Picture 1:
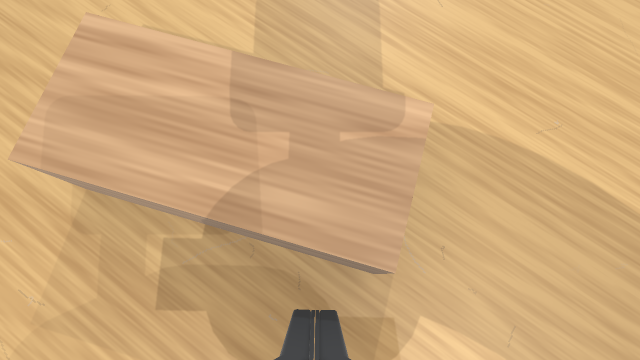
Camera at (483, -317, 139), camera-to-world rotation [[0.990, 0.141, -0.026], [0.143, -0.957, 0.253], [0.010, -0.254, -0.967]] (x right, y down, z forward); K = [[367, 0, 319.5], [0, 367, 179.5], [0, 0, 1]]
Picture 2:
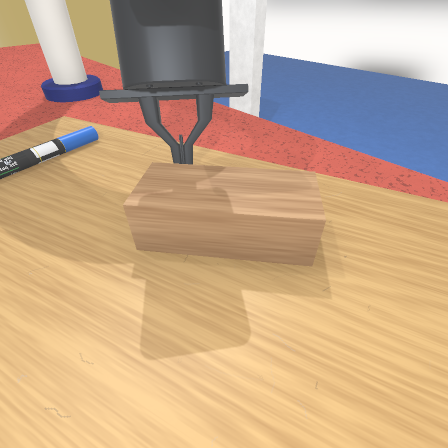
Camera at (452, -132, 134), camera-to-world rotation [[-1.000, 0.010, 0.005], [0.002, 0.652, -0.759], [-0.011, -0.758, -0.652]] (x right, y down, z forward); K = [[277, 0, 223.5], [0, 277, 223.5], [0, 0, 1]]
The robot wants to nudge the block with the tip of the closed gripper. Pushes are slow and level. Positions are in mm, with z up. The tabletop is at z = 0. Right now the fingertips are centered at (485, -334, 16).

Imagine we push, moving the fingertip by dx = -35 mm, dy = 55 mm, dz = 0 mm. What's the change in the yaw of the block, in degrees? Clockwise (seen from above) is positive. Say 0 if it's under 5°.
-15

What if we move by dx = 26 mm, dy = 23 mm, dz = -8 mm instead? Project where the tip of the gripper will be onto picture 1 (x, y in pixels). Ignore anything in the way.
(399, 269)

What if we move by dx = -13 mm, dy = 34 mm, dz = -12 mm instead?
(294, 223)
